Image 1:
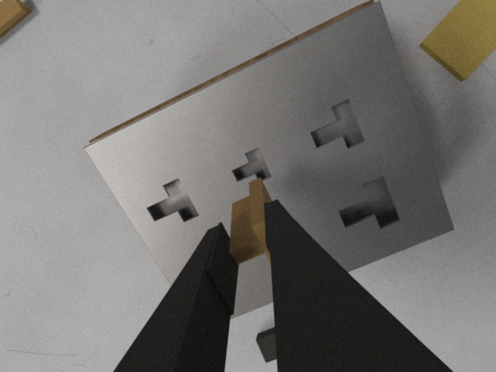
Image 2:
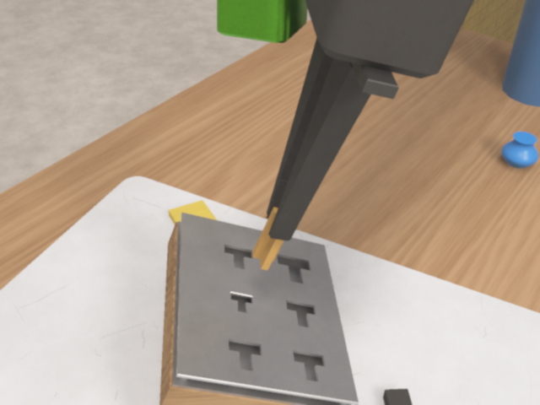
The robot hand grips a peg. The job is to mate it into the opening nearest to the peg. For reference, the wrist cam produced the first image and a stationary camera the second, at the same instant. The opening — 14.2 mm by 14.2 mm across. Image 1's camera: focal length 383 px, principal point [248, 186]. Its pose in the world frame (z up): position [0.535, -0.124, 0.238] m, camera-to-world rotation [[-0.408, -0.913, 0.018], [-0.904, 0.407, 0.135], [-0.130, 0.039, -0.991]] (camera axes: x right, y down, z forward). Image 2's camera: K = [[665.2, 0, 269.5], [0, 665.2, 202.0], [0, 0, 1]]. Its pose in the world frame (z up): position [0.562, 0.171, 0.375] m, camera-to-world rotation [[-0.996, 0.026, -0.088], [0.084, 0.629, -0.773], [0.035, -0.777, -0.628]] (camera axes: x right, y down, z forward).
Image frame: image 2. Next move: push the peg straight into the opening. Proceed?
Yes. It's lined up and straight, so slide it straight in.
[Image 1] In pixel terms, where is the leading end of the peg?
[251, 199]
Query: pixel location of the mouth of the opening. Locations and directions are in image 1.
[249, 169]
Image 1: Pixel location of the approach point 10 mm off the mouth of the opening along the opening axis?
[250, 176]
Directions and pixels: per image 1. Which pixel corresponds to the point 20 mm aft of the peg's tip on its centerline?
[253, 224]
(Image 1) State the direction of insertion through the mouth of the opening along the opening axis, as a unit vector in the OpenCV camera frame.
[-0.01, -0.33, 0.94]
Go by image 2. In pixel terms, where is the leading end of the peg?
[262, 262]
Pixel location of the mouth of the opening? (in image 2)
[242, 302]
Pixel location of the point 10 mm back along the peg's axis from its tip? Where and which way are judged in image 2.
[268, 250]
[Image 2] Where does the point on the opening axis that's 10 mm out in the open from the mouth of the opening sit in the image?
[247, 291]
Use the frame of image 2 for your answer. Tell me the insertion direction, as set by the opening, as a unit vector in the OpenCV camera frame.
[-0.35, 0.74, 0.57]
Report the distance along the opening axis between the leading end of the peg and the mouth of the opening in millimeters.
35.3 mm
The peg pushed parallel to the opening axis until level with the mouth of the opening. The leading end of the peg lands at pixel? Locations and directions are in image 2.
[242, 303]
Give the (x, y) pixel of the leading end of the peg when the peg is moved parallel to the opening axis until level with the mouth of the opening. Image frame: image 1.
[250, 170]
